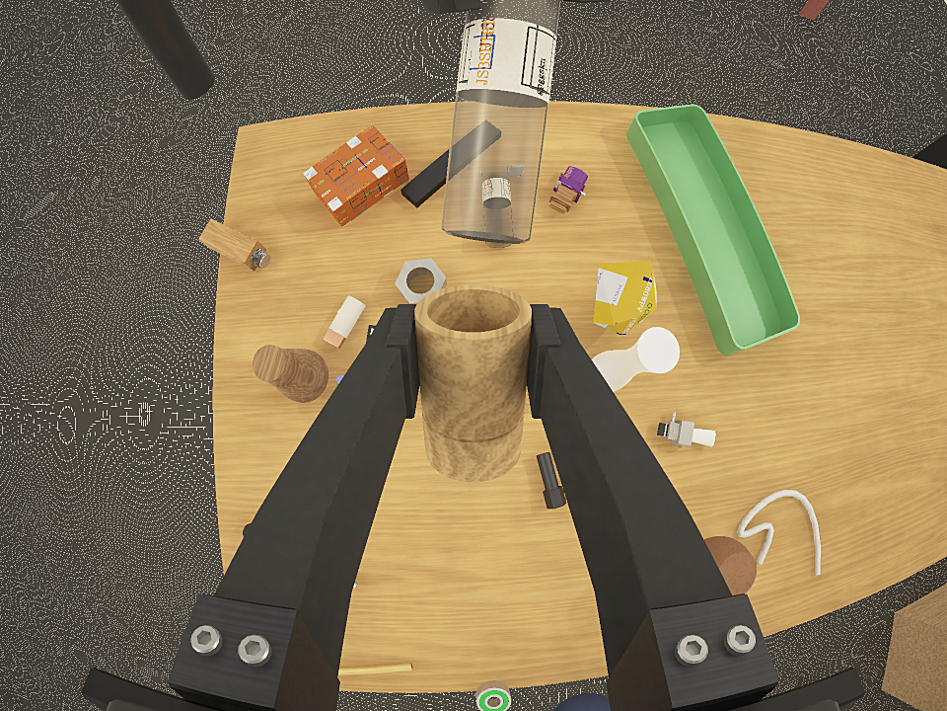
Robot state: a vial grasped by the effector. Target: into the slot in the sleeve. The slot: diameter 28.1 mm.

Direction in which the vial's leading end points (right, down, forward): [-0.11, 0.93, 0.35]
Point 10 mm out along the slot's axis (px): (473, 278)
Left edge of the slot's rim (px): (427, 308)
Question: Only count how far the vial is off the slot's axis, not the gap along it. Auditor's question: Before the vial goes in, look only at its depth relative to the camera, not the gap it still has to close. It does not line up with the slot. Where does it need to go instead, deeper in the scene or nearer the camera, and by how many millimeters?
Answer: Nearer the camera, 2 mm
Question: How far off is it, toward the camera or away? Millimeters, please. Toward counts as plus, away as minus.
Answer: -2 mm
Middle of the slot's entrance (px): (473, 309)
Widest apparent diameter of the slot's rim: 92 px
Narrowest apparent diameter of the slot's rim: 43 px
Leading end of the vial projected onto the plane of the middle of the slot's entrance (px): (484, 305)
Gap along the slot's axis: 22 mm
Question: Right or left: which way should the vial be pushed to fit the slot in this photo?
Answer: It should be pushed to the left.
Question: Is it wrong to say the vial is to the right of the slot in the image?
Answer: No
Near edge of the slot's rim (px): (472, 332)
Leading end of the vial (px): (485, 236)
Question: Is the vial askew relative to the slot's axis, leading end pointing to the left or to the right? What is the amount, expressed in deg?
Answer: Left, 6°
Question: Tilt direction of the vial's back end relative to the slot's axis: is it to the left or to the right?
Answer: Right
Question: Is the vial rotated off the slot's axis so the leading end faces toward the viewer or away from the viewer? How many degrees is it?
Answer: Toward, 12°
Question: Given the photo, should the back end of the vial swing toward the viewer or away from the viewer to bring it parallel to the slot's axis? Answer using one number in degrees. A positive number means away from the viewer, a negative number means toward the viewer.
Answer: -12
